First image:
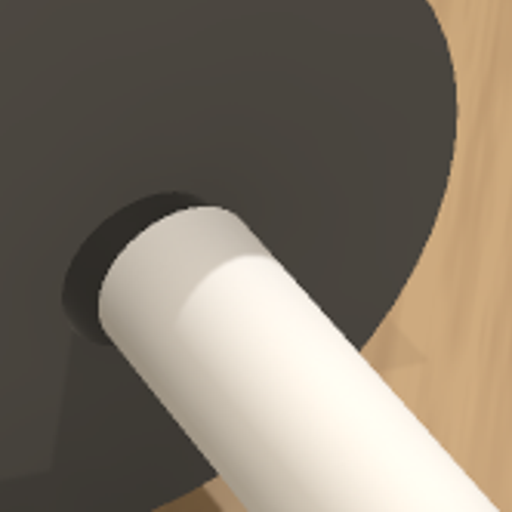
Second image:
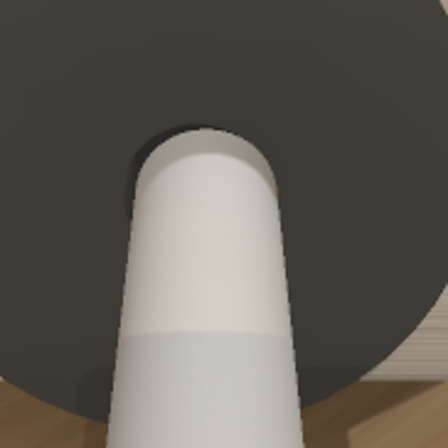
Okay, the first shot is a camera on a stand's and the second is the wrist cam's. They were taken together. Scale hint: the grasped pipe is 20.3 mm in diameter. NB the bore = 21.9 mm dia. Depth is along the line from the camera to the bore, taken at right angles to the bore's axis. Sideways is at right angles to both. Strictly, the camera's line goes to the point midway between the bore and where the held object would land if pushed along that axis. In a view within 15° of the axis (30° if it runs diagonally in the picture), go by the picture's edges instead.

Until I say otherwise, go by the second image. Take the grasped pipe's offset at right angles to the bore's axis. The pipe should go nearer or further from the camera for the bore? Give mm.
Further, 2 mm.

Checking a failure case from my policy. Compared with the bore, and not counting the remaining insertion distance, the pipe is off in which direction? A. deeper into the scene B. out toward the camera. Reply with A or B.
B

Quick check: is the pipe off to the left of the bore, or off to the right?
It's off to the right.

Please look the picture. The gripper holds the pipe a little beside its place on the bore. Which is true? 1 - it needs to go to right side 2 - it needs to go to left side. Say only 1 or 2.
2

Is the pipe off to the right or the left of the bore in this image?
The right
